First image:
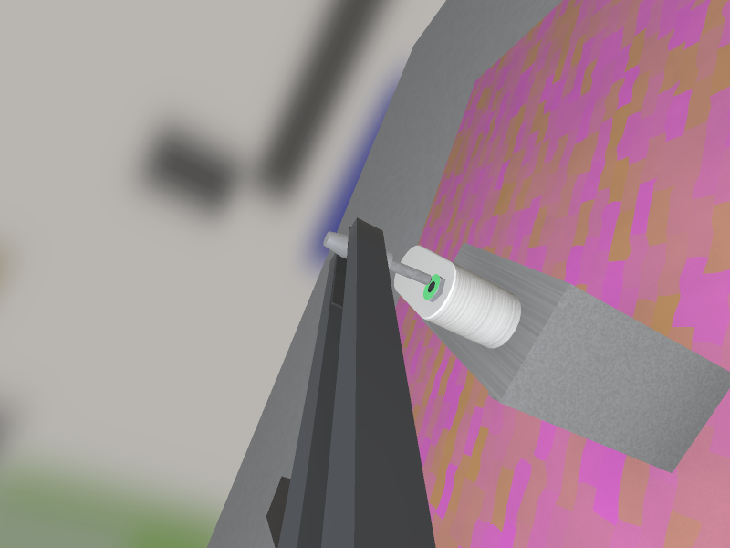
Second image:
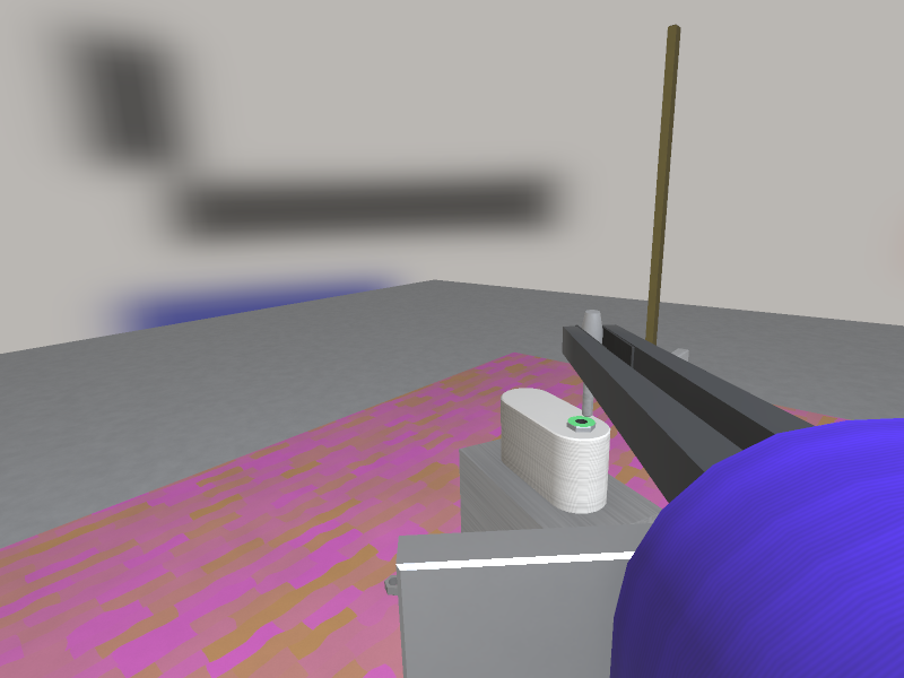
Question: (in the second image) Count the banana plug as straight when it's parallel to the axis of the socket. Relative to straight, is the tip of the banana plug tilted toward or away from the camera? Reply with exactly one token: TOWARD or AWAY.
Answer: AWAY
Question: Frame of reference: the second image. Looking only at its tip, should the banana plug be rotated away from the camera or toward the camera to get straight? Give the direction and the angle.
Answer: Toward the camera, 5.3°
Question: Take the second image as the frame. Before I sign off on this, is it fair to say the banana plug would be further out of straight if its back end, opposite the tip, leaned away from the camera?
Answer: No
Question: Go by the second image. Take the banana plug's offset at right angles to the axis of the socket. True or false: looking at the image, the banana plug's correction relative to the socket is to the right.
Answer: False
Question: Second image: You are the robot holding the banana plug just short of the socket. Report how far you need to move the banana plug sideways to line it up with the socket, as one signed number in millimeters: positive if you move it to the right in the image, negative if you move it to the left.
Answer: -2.0 mm
